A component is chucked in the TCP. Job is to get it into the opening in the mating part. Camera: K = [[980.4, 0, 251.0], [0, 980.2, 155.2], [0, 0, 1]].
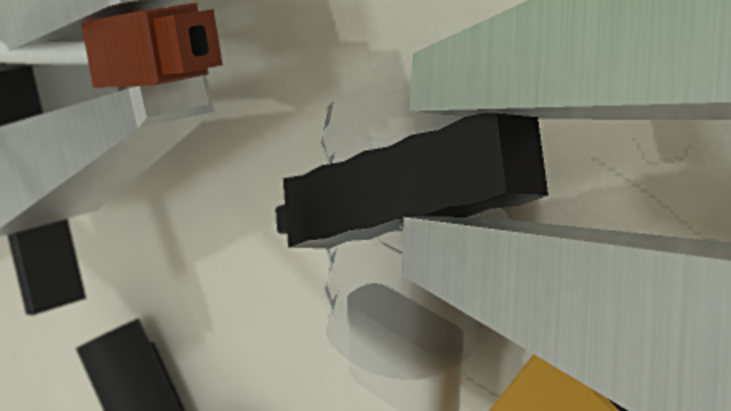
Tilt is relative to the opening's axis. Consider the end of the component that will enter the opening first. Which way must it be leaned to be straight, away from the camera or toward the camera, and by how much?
Away from the camera, 3°
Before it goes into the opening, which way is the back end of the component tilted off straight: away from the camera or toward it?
The back end is tilted 3° away from the camera.
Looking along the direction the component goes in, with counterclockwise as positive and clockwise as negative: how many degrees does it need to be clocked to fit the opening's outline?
16°
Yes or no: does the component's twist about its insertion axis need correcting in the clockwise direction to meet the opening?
No
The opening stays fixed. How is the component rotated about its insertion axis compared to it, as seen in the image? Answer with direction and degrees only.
clockwise 16 degrees
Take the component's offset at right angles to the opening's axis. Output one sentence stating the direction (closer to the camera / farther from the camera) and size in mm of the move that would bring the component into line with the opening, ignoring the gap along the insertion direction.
Move it 8.3 mm closer to the camera.
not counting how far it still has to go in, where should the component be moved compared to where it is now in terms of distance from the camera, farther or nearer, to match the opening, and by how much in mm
nearer, 8.3 mm
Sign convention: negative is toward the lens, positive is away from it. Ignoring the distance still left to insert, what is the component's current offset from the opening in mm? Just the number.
8.3
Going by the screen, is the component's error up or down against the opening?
The error is down on the screen.
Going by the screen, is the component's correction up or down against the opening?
The correction is up on the screen.
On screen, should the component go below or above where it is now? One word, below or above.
above
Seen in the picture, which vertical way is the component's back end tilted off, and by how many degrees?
Up, 15°
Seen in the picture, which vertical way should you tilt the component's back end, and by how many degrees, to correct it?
Down, 15°
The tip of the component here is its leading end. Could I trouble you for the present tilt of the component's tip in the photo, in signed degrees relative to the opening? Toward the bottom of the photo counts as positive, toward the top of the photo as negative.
+15°
